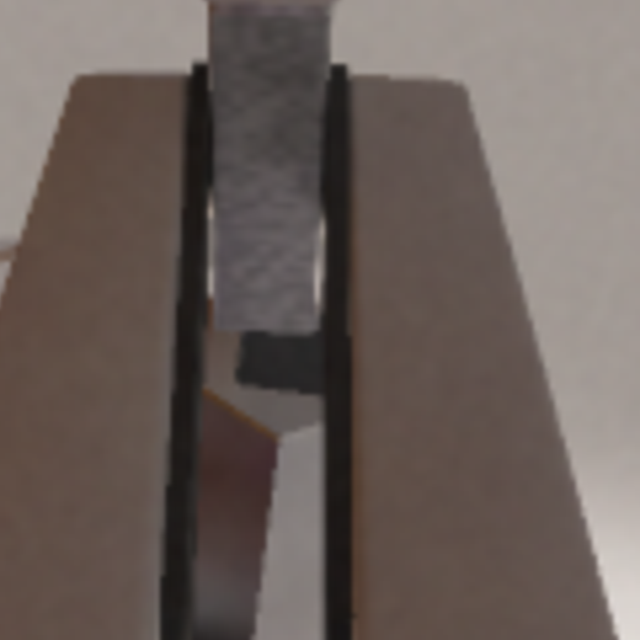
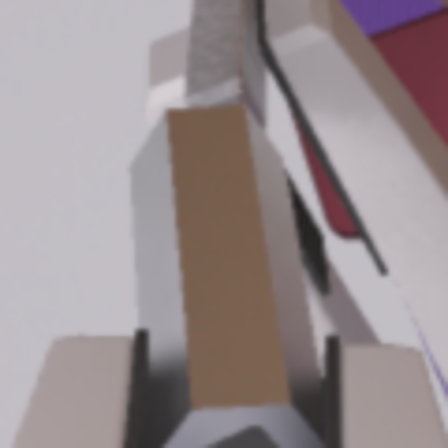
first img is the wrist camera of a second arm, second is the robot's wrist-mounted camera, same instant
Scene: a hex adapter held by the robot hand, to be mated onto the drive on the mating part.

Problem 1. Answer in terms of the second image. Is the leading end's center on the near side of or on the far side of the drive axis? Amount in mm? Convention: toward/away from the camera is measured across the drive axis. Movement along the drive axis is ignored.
far side, 1 mm

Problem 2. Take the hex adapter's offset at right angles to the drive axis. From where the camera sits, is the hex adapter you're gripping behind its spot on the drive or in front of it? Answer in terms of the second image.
Behind

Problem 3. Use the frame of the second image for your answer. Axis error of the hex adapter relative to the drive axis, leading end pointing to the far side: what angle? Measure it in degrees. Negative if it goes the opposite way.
-4.0

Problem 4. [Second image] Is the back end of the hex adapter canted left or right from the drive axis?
right

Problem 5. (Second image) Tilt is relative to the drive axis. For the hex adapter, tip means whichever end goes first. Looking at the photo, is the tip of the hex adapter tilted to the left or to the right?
To the left.

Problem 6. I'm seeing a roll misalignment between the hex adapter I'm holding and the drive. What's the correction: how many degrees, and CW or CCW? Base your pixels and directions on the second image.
5.9° CW

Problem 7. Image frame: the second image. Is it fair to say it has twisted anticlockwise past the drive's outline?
Yes
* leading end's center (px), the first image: (291, 350)
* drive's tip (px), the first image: (266, 297)
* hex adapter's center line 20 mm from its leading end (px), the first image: (269, 520)
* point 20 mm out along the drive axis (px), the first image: (264, 452)
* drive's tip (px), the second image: (224, 120)
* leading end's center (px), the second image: (206, 160)
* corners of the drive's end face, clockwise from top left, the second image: (188, 107), (238, 88), (260, 132), (211, 150)
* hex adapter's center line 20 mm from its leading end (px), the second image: (222, 300)
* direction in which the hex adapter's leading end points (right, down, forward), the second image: [-0.08, -0.68, 0.73]
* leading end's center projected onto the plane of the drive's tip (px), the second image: (208, 125)
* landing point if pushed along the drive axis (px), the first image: (293, 297)
